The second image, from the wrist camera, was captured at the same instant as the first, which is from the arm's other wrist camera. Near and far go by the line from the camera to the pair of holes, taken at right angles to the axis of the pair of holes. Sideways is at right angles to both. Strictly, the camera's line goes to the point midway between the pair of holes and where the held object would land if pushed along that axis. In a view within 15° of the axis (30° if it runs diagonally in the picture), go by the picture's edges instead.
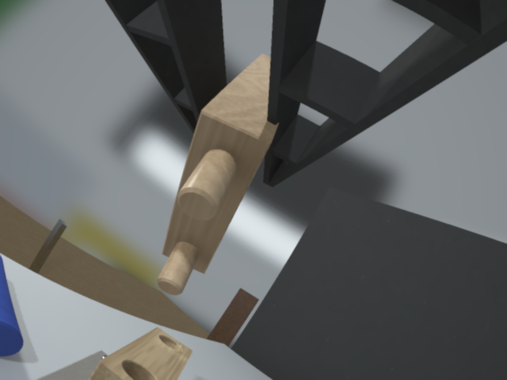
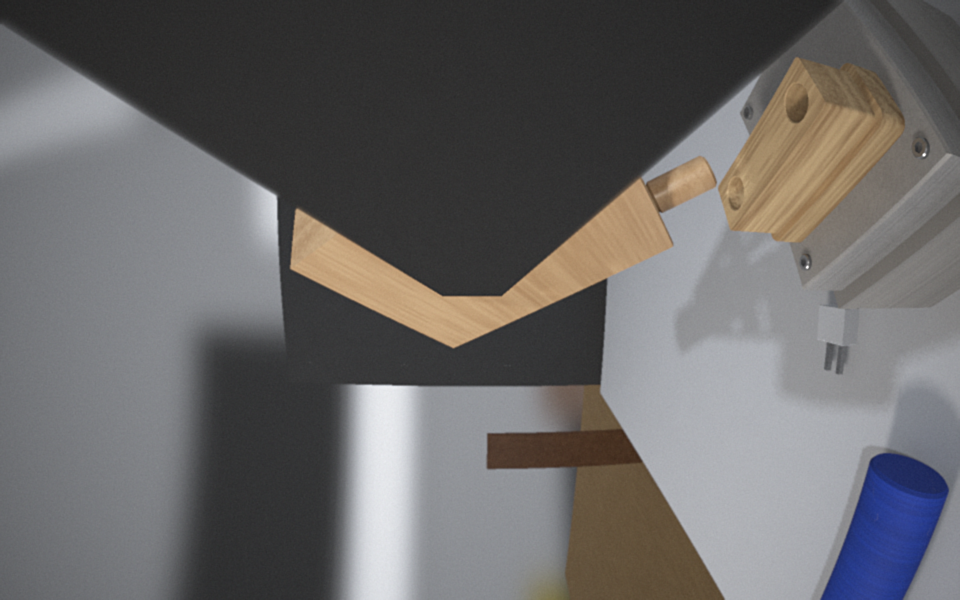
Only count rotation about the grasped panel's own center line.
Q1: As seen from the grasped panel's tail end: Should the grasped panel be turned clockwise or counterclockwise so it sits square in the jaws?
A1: clockwise
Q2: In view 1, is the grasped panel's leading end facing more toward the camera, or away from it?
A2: toward
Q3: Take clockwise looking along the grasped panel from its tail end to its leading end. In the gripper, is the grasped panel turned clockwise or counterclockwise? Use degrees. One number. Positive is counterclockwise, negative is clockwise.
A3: 5
